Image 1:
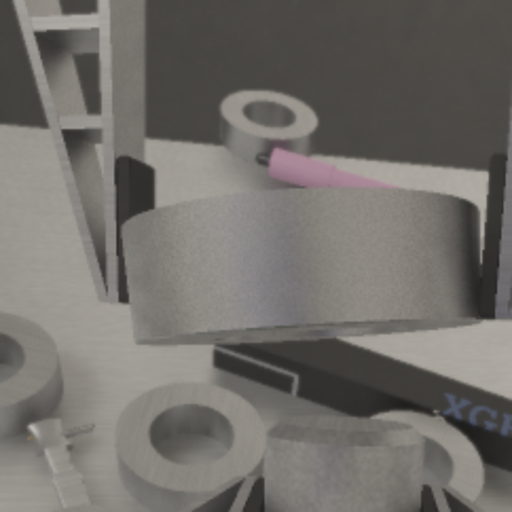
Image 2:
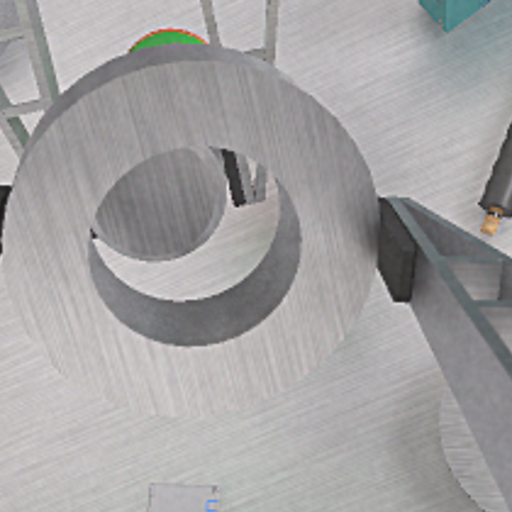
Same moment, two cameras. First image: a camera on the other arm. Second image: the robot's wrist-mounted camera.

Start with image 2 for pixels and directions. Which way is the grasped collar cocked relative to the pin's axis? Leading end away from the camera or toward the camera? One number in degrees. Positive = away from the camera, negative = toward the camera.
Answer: 0.8
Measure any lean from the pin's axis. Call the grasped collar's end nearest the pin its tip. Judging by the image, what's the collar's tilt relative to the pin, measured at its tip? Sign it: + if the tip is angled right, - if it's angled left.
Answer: -6.5°
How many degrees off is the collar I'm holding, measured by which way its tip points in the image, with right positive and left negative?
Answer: -6.5°
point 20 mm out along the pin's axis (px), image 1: (351, 293)
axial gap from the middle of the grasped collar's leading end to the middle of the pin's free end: 14 mm
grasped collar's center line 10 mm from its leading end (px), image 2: (192, 235)
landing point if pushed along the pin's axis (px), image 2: (186, 186)
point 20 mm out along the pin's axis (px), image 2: (146, 239)
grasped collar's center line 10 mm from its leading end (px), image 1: (306, 267)
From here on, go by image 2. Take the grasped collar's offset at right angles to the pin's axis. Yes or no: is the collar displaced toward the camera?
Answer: Yes
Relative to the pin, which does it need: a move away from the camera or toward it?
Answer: away
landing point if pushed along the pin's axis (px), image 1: (308, 421)
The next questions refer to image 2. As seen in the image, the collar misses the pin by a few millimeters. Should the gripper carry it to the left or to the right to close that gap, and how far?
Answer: To the left, 6 mm
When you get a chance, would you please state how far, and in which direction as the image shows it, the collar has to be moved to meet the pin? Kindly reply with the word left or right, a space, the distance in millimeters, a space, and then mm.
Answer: left 6 mm
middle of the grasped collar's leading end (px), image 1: (310, 334)
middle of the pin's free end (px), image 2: (152, 197)
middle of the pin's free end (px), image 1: (346, 423)
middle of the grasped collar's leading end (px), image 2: (185, 212)
